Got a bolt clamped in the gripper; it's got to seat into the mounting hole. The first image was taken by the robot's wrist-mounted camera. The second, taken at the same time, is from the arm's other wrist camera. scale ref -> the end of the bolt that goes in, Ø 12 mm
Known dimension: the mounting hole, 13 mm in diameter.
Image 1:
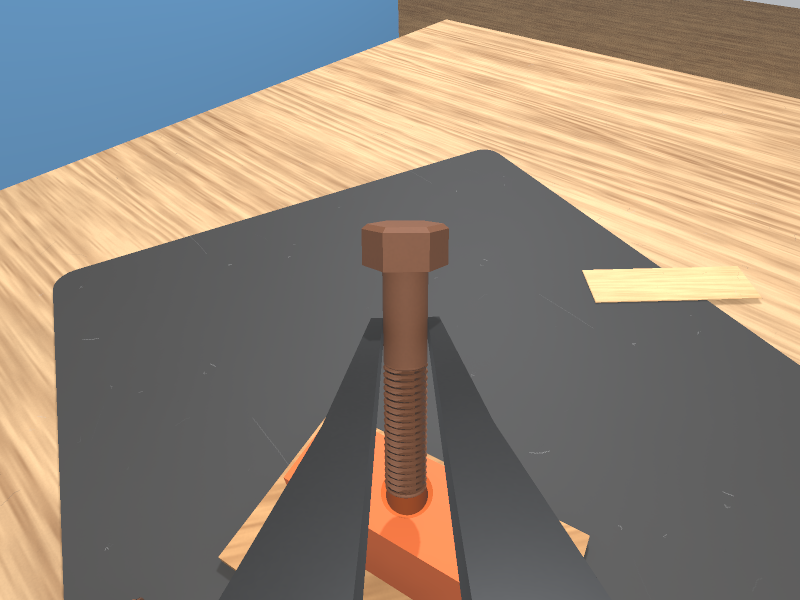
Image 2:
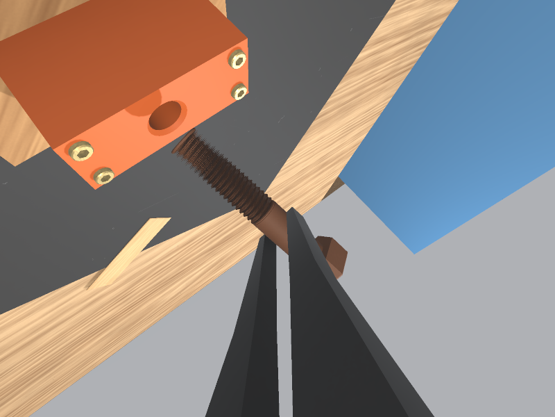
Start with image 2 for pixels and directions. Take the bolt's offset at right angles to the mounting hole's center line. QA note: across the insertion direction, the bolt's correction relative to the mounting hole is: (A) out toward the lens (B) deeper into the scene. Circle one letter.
B
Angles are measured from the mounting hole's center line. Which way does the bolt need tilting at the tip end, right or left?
Right
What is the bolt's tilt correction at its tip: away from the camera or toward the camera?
The tip needs 29° away from the camera.
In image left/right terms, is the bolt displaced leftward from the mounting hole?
Yes
